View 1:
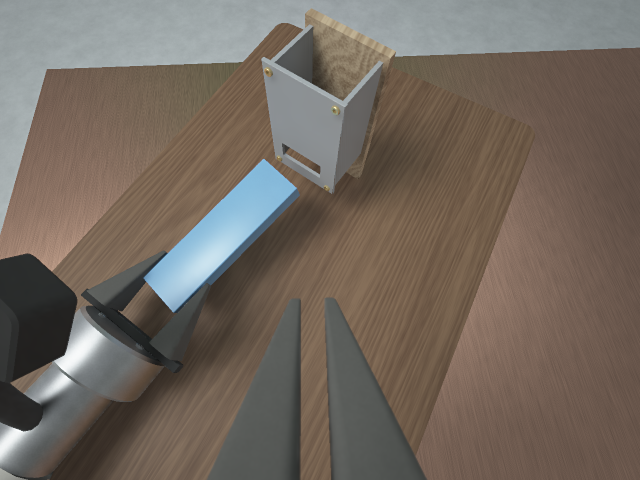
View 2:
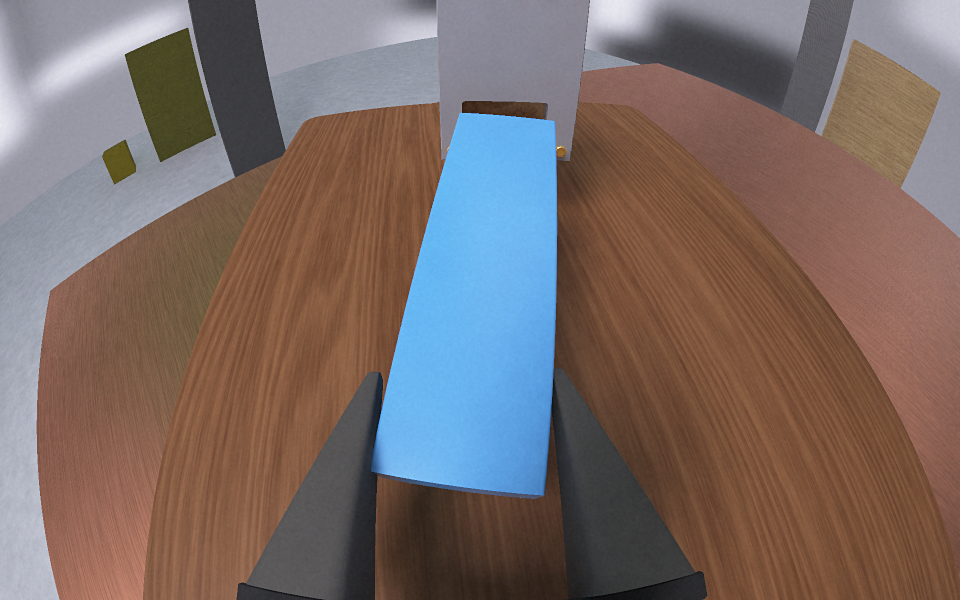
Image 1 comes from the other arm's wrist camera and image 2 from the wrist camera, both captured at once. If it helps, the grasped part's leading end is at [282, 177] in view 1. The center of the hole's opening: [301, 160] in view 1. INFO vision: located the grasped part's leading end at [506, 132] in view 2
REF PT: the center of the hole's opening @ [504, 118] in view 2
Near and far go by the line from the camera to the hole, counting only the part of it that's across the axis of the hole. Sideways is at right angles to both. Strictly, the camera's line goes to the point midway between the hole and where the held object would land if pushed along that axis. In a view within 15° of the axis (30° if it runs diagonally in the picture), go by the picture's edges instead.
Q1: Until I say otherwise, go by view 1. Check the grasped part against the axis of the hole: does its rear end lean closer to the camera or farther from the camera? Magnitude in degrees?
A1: 15.0° farther
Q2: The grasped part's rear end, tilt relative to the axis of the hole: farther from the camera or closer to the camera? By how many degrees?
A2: 15.0° farther
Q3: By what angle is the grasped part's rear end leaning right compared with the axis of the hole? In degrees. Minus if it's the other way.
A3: -3.4
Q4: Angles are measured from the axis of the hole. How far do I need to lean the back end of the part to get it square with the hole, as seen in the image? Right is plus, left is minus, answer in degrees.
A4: 3.4°
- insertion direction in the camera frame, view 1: [0.57, -0.75, 0.32]
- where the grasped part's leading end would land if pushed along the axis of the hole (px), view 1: [299, 157]
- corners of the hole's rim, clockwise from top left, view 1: [281, 142], [320, 166], [319, 178], [283, 155]
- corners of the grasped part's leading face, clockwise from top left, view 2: [459, 112], [555, 121], [550, 152], [460, 143]
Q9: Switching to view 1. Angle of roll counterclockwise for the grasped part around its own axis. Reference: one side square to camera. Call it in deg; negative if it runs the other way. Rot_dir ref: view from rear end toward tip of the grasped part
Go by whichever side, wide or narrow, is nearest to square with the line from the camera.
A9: +24.8
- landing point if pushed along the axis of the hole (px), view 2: [501, 113]
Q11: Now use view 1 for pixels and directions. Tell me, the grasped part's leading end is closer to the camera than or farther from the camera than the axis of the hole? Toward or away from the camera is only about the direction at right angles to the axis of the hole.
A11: closer
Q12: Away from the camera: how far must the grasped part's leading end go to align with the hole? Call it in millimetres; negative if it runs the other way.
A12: +1.6
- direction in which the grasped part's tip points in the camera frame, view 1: [0.69, -0.72, 0.09]
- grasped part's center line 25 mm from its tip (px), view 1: [258, 200]
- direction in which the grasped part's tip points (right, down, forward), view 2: [0.13, -0.85, 0.51]
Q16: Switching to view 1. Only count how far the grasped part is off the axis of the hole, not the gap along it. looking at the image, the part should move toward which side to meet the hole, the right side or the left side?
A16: the right side
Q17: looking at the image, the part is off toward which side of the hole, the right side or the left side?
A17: the left side
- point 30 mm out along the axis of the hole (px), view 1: [277, 187]
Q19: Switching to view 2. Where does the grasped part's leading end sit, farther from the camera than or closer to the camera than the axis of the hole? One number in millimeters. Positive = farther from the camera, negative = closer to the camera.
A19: -2.9
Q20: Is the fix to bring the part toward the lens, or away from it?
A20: Away from the lens, 2.9 mm.
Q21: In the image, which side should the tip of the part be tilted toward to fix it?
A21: Left
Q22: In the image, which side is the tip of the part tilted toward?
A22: Right
